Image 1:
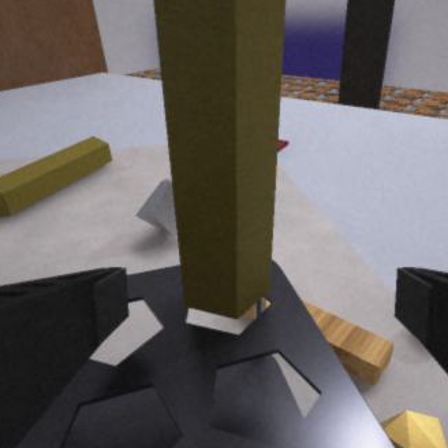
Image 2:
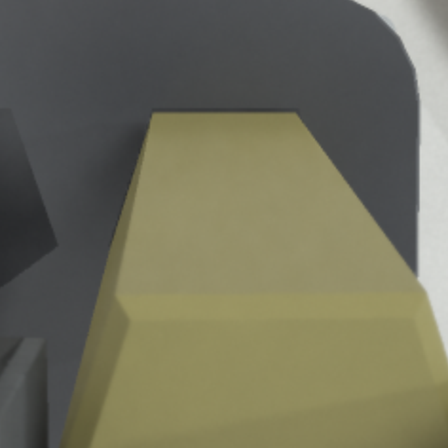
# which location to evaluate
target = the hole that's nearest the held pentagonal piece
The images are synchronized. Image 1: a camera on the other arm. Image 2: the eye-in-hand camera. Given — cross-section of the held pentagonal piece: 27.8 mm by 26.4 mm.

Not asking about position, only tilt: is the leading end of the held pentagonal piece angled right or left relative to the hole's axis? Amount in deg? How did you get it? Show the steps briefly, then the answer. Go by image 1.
Leading end at [225, 292]
50 mm back along its center line: [221, 140]
If it were straight, that would be at [212, 141]
The difference has a component of 8.8 px right
At about 3.92 px/mm, that's 8.8 / 3.92 = 2.2 mm
Its rear end leans asin(2.2 / 50) = 3° that way, so its leading end points left
Final answer: left, 3°
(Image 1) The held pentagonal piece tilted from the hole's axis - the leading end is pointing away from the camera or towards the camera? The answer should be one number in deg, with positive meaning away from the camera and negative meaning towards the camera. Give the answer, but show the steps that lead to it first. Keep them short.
If it were straight, the held pentagonal piece would be seen about 50° from end-on
It's seen about 51° from end-on
Its rear end leans 51 - 50 = 1° away from the camera, so its leading end points towards the camera
Final answer: -1
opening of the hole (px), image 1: [226, 302]
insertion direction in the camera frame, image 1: [0.01, 0.83, 0.56]
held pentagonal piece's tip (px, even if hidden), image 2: [224, 209]
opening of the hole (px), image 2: [225, 208]
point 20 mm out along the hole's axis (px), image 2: [221, 232]
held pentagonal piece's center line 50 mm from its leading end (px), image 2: [236, 282]
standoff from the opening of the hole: 3.8 mm
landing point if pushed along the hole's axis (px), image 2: [225, 204]
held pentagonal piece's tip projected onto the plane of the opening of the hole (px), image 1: [225, 301]
